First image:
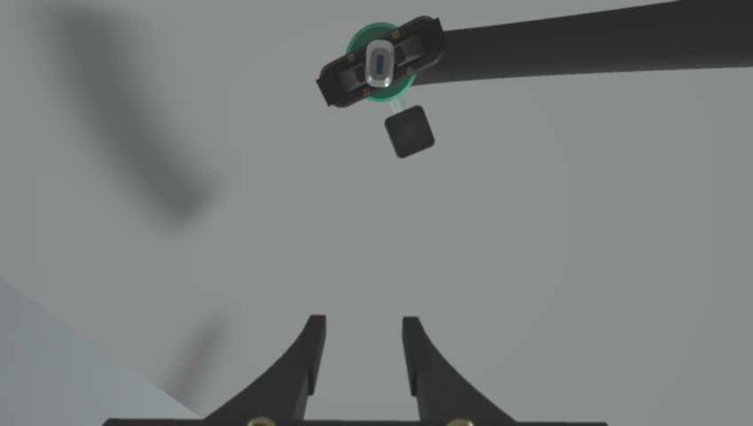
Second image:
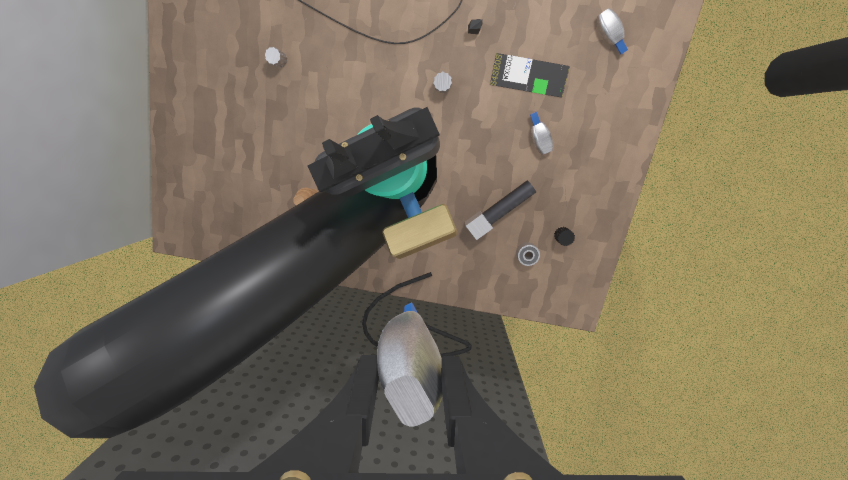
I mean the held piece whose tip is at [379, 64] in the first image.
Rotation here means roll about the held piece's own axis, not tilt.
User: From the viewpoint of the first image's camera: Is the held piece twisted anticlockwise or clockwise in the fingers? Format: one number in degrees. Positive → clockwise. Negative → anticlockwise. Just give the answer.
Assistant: 29

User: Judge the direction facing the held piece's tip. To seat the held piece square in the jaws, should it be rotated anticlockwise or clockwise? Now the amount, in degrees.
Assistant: Anticlockwise, 29°
